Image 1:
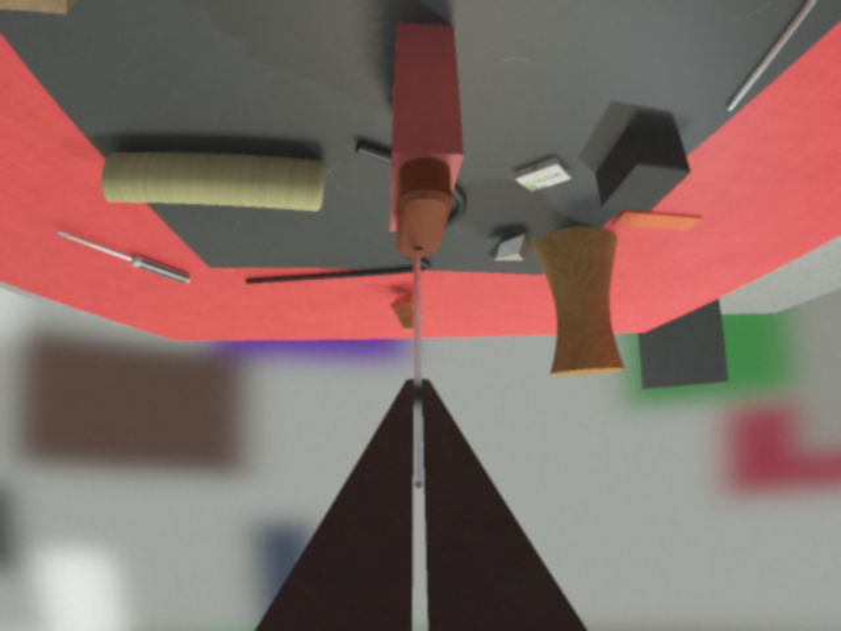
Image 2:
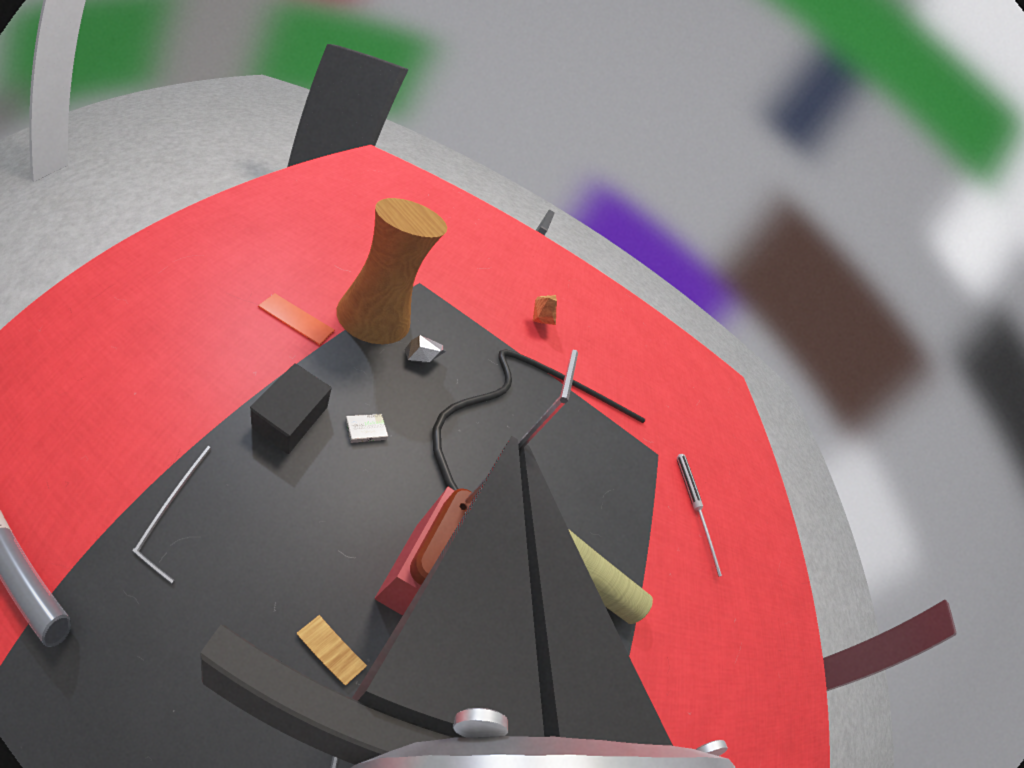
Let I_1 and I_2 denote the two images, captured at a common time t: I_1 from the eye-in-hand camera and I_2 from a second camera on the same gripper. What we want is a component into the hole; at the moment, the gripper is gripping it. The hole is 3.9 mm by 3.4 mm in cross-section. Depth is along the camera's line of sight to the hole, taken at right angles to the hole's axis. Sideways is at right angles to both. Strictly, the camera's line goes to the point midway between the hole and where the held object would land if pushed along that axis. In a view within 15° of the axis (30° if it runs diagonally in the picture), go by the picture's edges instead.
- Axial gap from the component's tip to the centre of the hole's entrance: 2.1 mm
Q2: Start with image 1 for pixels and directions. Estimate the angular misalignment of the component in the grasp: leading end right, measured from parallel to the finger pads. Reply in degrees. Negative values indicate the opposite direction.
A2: 0
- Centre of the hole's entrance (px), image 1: (418, 248)
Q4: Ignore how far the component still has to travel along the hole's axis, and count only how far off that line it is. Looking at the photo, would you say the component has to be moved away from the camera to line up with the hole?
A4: No
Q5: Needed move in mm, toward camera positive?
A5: 2.7 mm
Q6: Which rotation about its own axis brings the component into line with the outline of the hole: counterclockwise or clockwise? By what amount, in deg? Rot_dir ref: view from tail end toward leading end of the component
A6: Can't tell exactly from this view: probably between 22° clockwise and 22° counterclockwise. I'd look again from closer, or from another side.
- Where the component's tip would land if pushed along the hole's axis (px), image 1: (416, 251)
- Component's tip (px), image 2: (467, 501)
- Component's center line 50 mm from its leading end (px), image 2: (516, 449)
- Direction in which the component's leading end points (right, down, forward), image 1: [-0.01, -0.98, 0.21]
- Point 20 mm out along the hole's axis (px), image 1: (418, 299)
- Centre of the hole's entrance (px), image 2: (463, 506)
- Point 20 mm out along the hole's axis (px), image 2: (479, 489)
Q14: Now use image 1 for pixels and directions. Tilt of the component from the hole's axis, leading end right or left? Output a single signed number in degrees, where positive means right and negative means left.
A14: 0
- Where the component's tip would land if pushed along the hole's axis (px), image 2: (466, 503)
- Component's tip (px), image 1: (416, 256)
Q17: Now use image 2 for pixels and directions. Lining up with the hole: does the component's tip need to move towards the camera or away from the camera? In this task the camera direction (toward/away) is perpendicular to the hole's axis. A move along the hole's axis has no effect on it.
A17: Towards
